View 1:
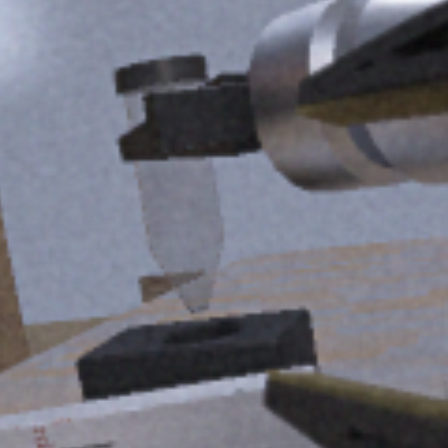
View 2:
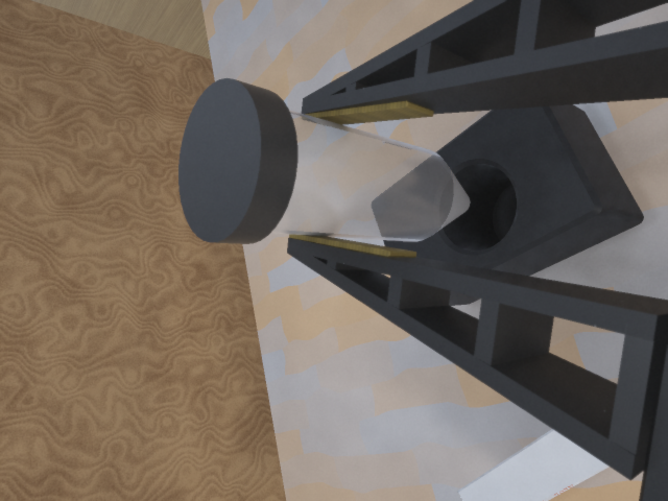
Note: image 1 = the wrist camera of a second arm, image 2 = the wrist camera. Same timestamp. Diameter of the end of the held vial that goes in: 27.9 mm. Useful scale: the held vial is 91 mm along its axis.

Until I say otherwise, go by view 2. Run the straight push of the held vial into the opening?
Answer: Yes. It's lined up and straight, so slide it straight in.
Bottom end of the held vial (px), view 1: (198, 310)
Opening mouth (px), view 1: (200, 333)
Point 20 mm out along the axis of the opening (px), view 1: (191, 280)
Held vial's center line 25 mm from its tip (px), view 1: (186, 243)
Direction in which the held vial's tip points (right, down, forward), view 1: [0.13, 0.95, 0.27]
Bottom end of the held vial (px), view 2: (460, 203)
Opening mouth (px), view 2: (473, 207)
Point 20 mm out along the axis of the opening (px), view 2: (439, 201)
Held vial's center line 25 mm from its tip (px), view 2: (414, 195)
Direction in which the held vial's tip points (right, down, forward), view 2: [0.72, 0.03, 0.69]
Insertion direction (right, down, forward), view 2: [0.72, 0.03, 0.69]
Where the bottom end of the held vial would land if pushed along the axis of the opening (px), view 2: (474, 205)
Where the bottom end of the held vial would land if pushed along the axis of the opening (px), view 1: (202, 332)

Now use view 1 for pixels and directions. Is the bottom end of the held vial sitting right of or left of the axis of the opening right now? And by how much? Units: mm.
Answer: 0.8 mm right

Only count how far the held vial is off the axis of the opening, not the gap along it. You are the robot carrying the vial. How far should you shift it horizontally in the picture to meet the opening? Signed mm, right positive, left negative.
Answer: -0.8 mm
